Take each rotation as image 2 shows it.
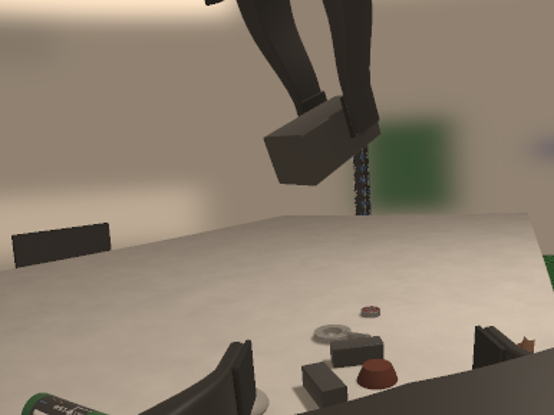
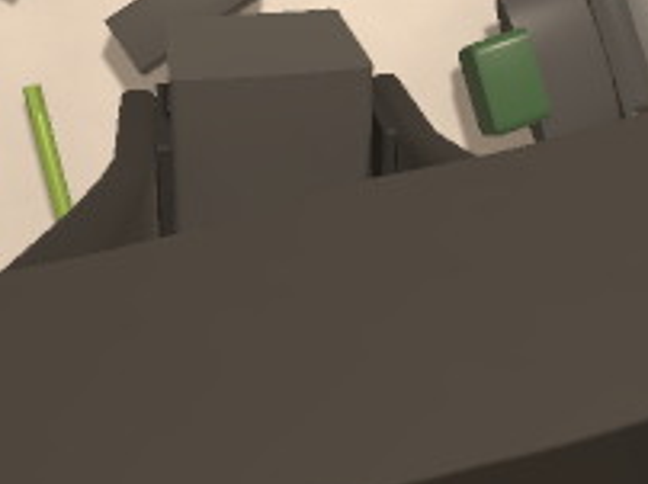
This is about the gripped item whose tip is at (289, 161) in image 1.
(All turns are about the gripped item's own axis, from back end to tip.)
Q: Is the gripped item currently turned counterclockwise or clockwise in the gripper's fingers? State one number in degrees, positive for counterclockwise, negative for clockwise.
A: 0.0
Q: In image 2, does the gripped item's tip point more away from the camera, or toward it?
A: Away
